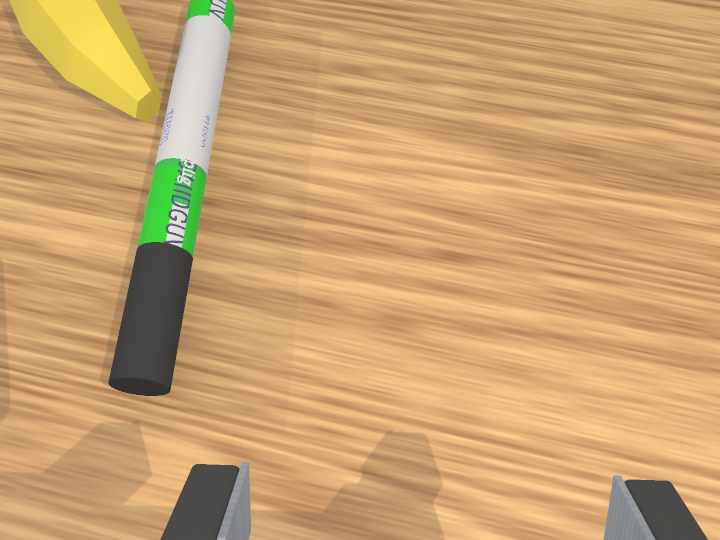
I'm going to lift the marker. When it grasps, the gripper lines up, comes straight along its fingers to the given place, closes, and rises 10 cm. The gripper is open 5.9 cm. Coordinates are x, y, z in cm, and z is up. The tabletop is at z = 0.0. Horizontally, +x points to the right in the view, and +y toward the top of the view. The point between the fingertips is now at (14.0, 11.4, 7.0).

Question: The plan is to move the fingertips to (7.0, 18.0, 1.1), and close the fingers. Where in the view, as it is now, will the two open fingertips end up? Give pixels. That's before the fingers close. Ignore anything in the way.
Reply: (47, 287) and (255, 293)

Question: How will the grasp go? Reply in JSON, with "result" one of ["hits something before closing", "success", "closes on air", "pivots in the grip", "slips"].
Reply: {"result": "success"}
